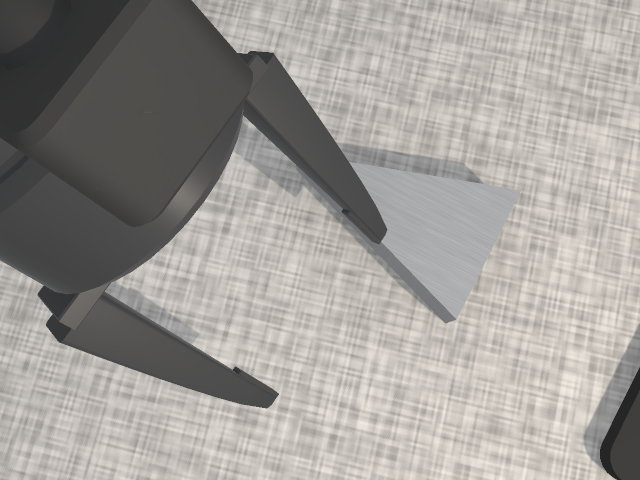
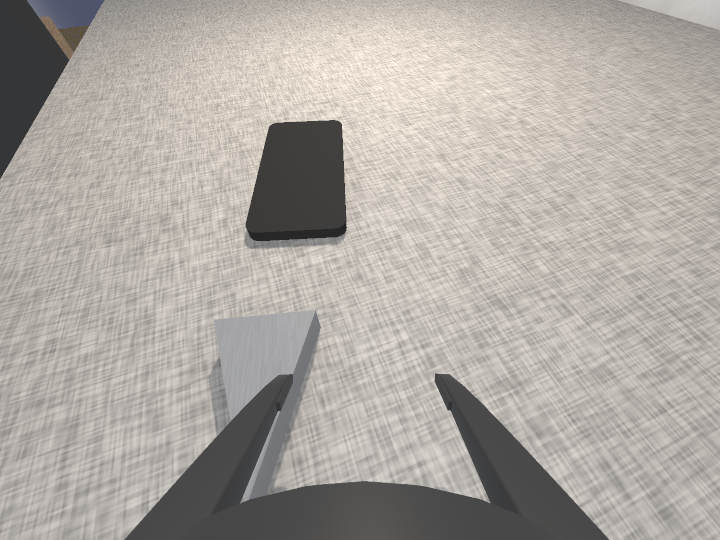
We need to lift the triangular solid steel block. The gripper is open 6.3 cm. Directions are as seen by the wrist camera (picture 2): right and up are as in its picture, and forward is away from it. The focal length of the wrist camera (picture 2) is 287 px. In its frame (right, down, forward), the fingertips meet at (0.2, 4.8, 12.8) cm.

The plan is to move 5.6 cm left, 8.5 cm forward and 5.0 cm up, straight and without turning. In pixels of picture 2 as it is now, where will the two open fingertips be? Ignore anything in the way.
(244, 267) and (328, 267)

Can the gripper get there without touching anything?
No.

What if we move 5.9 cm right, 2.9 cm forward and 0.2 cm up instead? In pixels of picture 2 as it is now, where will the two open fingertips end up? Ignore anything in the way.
(413, 353) and (529, 353)

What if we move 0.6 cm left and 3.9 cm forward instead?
(297, 353) and (406, 353)
